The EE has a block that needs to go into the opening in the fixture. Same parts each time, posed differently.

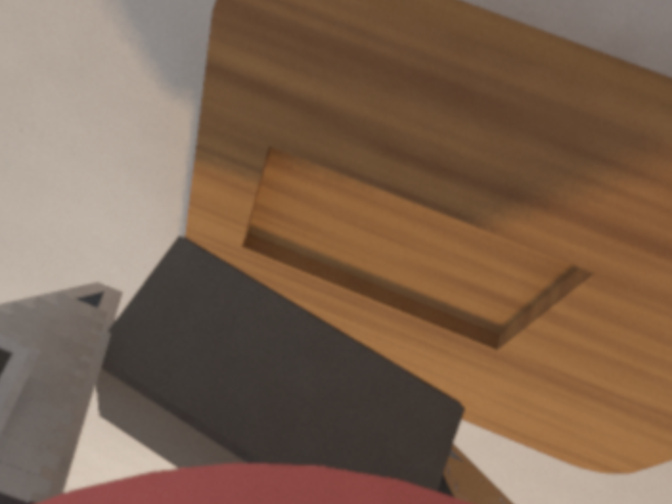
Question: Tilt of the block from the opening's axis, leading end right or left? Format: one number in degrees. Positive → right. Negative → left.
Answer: 8.9
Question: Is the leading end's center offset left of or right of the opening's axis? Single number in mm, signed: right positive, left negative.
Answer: -11.2
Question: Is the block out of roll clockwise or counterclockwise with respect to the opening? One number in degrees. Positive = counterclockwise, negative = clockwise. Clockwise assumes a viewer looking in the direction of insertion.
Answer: -0.9
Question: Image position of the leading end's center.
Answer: (298, 347)
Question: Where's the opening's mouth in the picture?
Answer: (394, 258)
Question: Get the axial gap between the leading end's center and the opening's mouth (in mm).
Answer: 21.4 mm

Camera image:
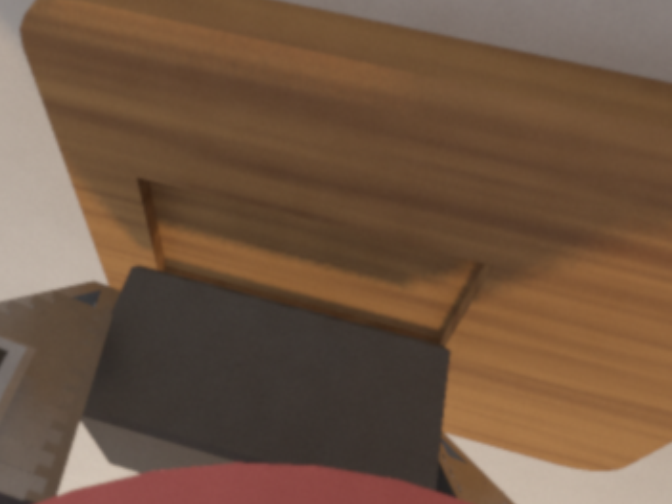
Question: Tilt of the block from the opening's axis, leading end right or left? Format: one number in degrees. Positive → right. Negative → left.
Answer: -0.1
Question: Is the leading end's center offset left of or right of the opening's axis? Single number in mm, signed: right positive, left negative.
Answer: -0.1
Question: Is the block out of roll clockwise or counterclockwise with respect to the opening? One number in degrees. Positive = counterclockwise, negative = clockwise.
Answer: 0.0
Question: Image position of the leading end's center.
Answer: (283, 339)
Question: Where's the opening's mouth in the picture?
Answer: (301, 275)
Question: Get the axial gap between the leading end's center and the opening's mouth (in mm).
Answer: 10.5 mm

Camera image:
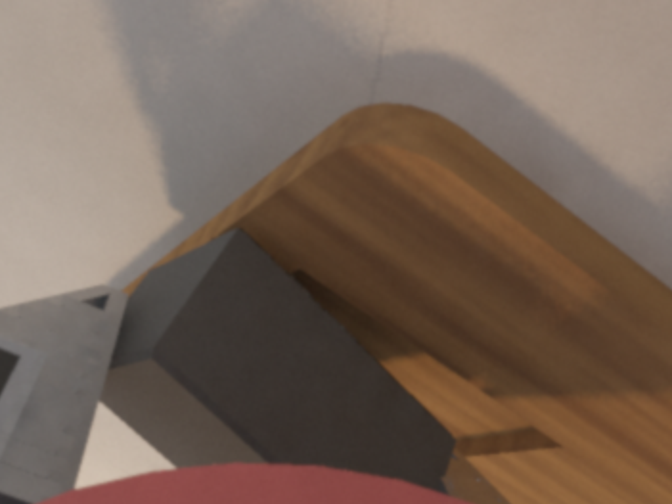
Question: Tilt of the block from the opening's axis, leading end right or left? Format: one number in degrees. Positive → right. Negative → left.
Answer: 7.3
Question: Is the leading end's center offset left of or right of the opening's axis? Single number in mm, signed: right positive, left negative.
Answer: -13.5
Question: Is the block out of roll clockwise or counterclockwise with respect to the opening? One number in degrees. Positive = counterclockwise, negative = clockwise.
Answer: -5.7
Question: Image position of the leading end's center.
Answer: (296, 345)
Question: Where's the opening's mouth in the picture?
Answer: (369, 380)
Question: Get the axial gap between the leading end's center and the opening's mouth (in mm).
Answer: 3.7 mm

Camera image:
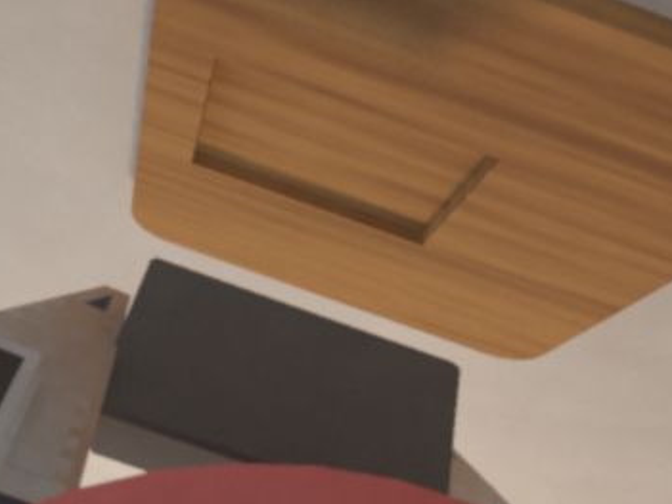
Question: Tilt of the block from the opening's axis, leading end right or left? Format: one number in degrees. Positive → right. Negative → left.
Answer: 0.0
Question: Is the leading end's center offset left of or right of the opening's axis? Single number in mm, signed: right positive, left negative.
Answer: 0.4
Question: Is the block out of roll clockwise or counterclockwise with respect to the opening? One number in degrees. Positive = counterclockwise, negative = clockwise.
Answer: 0.0
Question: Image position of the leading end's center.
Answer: (285, 340)
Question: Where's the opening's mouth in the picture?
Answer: (330, 161)
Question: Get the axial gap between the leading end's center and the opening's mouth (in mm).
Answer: 39.0 mm

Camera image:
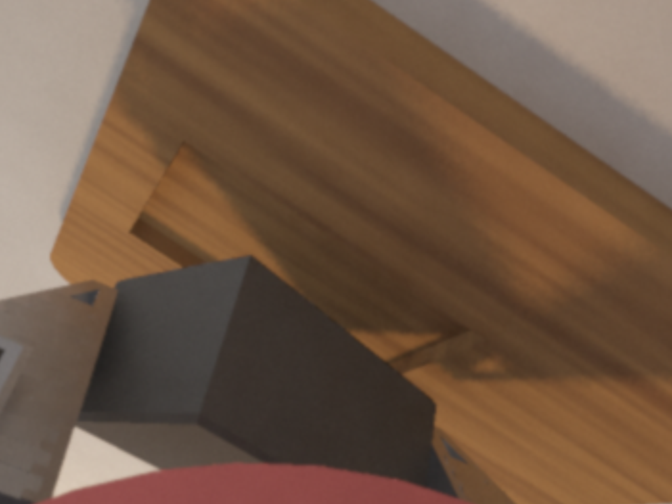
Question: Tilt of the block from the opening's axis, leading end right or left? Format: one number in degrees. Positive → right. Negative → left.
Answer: -9.2
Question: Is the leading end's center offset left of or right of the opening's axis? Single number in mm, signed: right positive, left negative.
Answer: 3.0
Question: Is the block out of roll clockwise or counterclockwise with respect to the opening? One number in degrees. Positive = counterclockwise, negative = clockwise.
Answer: -25.6
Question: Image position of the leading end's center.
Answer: (282, 338)
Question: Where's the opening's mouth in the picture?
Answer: (289, 281)
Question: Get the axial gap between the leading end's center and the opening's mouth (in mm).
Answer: 8.6 mm

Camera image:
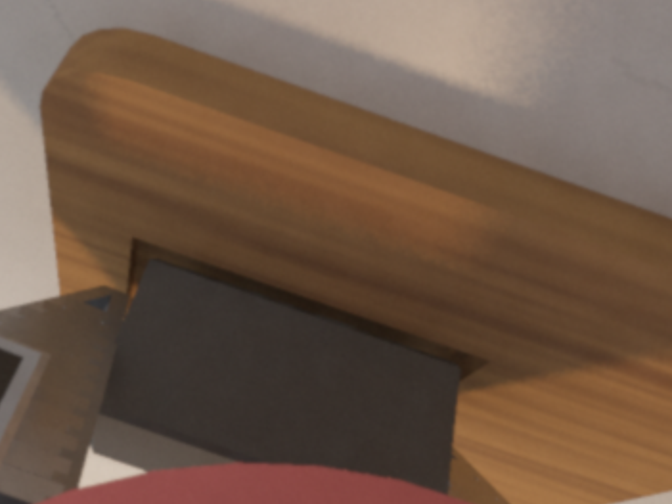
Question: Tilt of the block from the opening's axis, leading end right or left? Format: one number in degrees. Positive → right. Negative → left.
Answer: 0.2
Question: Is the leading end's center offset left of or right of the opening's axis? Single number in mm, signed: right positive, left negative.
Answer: 0.1
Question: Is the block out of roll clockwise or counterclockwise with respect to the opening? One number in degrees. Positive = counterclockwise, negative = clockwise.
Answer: 0.0
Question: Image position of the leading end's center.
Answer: (285, 340)
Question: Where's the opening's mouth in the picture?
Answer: (284, 340)
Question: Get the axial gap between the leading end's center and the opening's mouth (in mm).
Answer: 0.2 mm

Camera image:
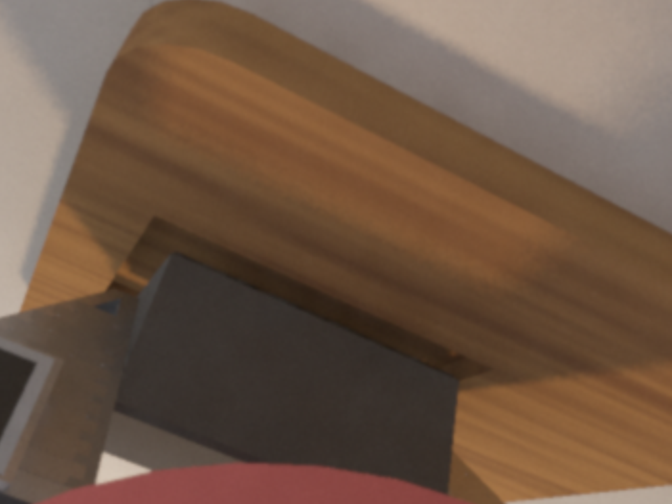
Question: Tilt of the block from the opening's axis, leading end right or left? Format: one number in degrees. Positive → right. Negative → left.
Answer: 0.0
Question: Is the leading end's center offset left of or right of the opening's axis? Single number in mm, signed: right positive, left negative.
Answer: 0.6
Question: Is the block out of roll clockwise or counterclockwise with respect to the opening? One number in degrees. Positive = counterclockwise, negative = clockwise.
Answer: 0.0
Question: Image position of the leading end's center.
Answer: (282, 339)
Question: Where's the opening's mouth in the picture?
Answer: (281, 330)
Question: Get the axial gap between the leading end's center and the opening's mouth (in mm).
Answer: 0.3 mm

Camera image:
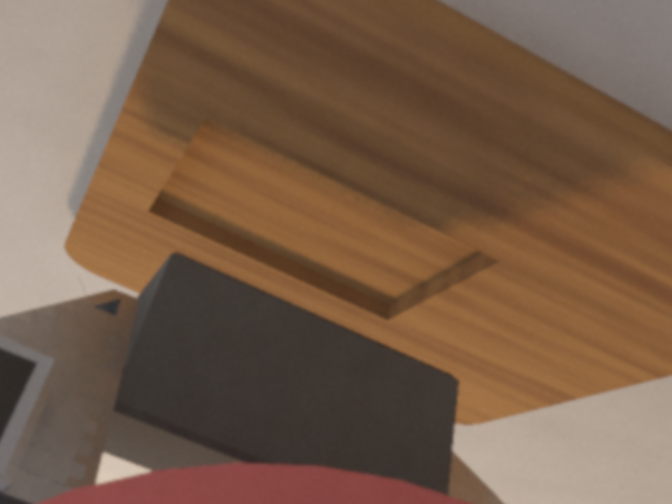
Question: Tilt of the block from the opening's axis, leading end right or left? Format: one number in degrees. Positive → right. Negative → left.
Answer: 0.0
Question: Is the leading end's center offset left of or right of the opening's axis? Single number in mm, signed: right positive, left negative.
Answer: 0.0
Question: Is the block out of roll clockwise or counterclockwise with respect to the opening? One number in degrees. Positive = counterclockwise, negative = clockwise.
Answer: 0.0
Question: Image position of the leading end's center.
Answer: (282, 339)
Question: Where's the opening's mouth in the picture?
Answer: (310, 234)
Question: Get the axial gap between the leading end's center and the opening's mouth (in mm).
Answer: 20.2 mm
